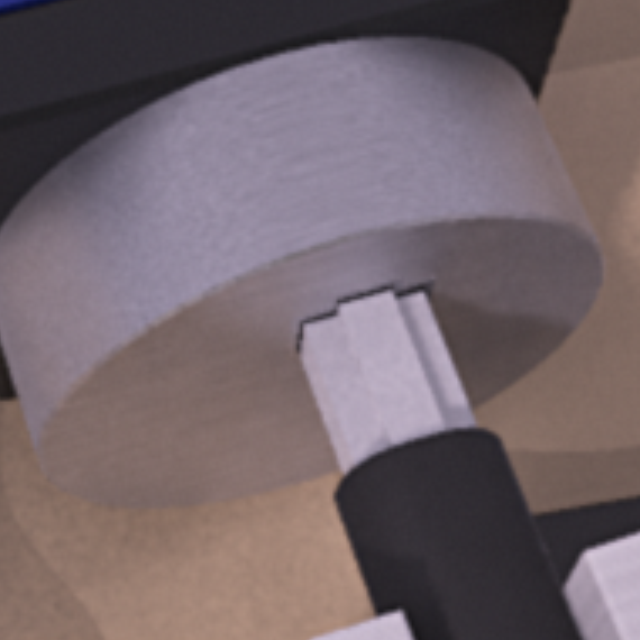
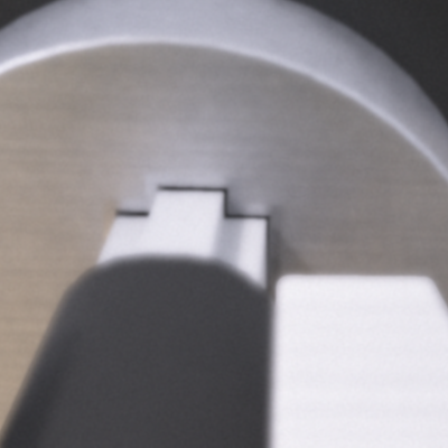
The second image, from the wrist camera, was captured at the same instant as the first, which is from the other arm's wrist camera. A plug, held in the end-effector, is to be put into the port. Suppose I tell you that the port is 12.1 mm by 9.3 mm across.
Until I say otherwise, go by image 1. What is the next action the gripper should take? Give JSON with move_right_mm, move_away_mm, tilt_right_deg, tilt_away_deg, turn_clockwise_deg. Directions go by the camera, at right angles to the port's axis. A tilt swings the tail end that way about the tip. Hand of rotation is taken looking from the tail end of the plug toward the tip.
{"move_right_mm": 0.0, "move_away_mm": -0.1, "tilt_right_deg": 1, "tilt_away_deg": 1, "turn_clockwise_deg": 1}
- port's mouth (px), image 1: (359, 319)
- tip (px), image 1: (360, 322)
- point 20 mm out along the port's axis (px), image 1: (435, 512)
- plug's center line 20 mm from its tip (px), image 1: (434, 514)
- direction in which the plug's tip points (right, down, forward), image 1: [-0.29, -0.87, 0.41]
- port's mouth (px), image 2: (192, 253)
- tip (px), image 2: (192, 256)
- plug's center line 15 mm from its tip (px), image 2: (169, 347)
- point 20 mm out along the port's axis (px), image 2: (166, 386)
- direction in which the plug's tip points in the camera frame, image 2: [0.04, -0.30, 0.95]
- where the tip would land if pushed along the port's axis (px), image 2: (192, 254)
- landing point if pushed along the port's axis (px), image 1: (359, 319)
